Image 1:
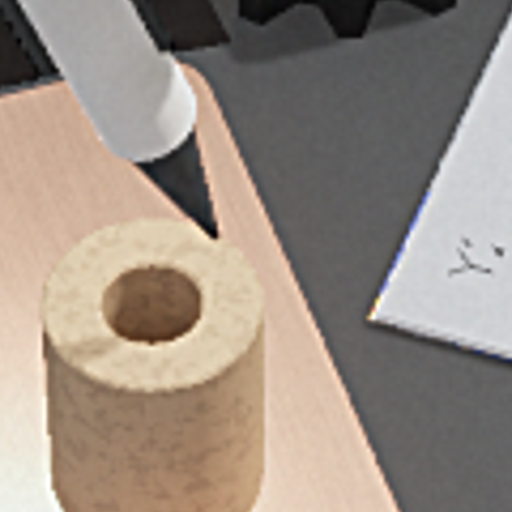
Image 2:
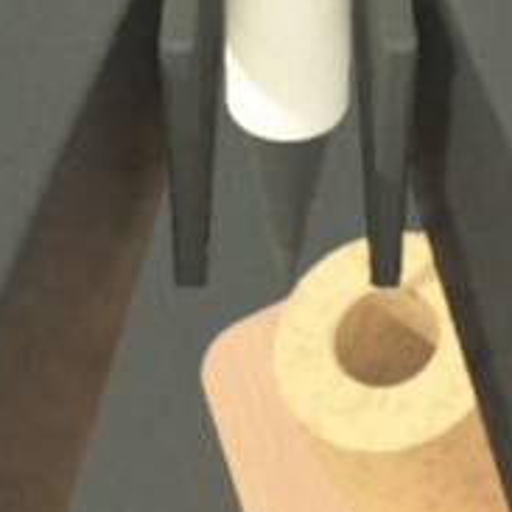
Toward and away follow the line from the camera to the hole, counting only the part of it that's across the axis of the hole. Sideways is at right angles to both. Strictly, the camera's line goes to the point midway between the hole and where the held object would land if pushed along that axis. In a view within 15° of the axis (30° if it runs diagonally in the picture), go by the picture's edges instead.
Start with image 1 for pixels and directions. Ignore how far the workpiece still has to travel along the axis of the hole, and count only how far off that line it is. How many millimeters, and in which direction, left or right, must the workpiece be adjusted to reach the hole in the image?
7.5 mm, left
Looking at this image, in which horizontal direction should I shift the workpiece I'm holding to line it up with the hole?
To the left.
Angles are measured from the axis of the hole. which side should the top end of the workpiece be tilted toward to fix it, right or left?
right
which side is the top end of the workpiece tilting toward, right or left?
left
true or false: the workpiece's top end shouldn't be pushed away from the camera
false
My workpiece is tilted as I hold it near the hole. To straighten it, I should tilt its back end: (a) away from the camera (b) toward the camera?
a
